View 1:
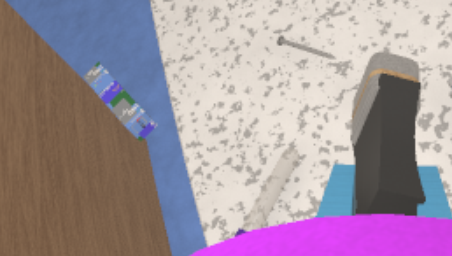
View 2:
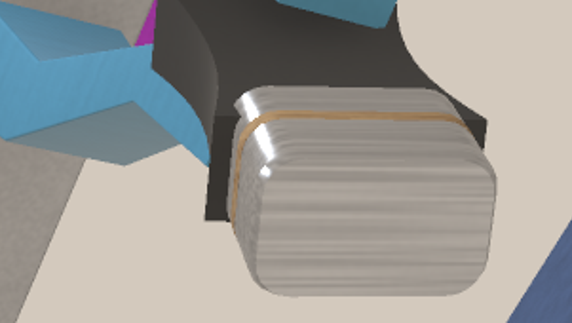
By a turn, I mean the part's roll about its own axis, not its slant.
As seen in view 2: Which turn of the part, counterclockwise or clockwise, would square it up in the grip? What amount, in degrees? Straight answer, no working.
clockwise, 18°
